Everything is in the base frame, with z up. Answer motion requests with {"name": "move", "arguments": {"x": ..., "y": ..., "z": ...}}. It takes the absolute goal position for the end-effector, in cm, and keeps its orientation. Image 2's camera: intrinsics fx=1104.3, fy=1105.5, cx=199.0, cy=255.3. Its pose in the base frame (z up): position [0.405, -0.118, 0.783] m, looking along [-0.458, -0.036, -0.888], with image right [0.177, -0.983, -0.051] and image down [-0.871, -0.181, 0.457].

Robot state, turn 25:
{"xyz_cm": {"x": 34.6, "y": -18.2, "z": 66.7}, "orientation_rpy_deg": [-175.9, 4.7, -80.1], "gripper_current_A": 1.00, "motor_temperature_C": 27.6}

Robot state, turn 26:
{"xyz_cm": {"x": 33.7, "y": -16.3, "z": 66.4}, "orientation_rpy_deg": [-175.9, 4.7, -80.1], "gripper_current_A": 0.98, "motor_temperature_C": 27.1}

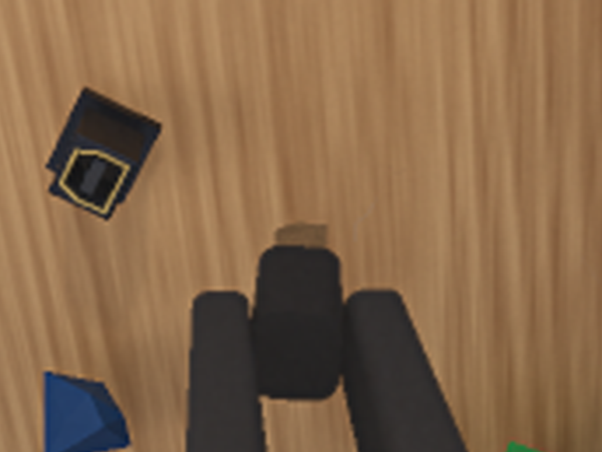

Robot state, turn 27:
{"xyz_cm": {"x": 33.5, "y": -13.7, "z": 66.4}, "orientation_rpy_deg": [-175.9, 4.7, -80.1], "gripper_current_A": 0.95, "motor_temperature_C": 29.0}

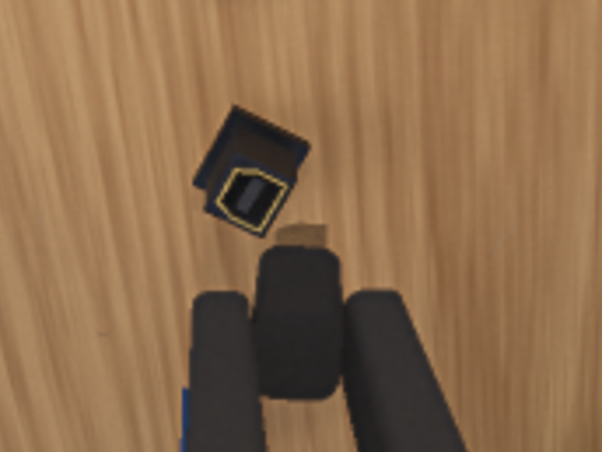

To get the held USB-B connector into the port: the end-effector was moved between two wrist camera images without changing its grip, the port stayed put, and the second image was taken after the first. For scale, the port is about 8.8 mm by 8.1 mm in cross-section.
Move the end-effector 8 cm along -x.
{"name": "move", "arguments": {"x": 25.5, "y": -13.7, "z": 66.4}}
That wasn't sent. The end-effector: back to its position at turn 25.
{"name": "move", "arguments": {"x": 34.6, "y": -18.2, "z": 66.7}}
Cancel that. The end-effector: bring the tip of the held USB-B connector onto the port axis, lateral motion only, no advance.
{"name": "move", "arguments": {"x": 33.1, "y": -13.0, "z": 66.4}}
